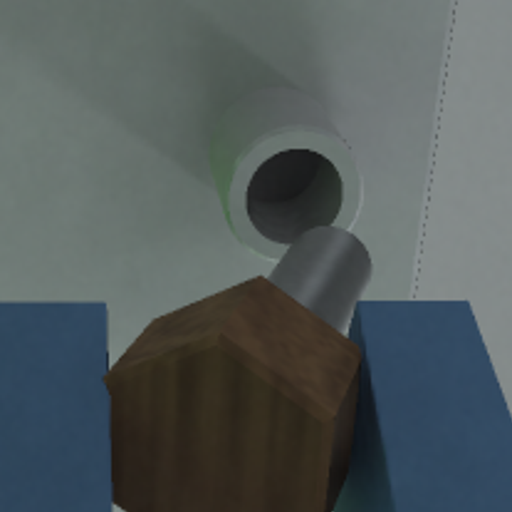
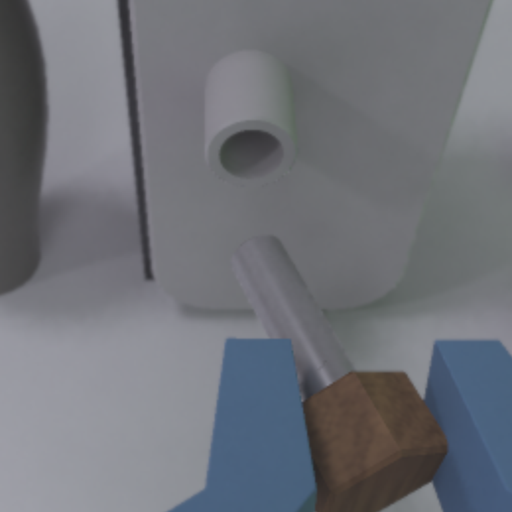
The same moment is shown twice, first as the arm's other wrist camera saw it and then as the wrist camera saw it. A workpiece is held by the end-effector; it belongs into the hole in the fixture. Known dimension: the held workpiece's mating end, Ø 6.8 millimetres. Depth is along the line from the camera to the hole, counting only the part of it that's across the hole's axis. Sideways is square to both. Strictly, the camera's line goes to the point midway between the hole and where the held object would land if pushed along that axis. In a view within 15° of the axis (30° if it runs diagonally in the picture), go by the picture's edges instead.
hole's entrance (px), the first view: (294, 197)
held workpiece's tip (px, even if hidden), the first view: (329, 267)
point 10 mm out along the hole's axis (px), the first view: (313, 235)
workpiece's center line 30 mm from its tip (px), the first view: (224, 438)
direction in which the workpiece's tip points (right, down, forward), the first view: [0.34, -0.48, 0.81]
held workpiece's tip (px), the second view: (254, 252)
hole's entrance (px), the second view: (251, 155)
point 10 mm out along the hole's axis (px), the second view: (253, 209)
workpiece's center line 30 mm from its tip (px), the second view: (372, 462)
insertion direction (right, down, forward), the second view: [0.00, -0.82, 0.57]
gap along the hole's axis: 17.2 mm
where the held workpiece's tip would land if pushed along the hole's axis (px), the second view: (251, 155)
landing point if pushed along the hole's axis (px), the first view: (294, 196)
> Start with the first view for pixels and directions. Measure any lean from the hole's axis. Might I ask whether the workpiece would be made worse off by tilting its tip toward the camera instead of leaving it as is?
No
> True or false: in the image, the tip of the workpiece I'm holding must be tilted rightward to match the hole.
False
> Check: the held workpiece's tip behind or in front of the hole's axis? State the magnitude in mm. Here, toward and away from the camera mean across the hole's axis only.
0.0 mm
